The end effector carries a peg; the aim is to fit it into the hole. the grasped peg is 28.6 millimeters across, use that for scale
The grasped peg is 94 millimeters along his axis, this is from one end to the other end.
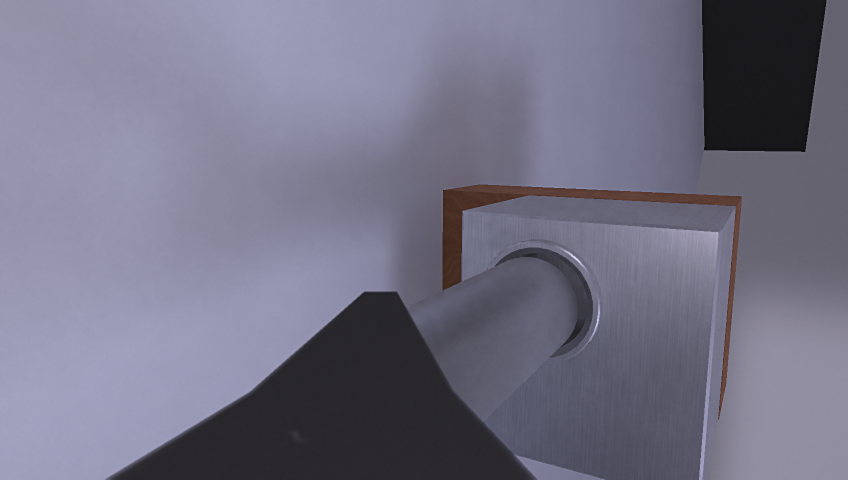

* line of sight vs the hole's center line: 24.1°
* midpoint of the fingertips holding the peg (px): (381, 401)
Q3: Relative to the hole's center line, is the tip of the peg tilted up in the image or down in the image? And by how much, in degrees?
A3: 0.0°
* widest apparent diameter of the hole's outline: 101 px
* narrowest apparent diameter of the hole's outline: 90 px
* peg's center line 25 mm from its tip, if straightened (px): (494, 328)
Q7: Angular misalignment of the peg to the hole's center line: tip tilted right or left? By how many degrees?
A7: 0.0°
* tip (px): (529, 305)
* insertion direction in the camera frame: [0.49, -0.13, 0.86]
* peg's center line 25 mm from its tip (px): (495, 328)
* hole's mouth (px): (536, 303)
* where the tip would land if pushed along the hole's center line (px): (533, 302)
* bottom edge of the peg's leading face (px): (527, 352)
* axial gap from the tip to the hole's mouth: 4 mm
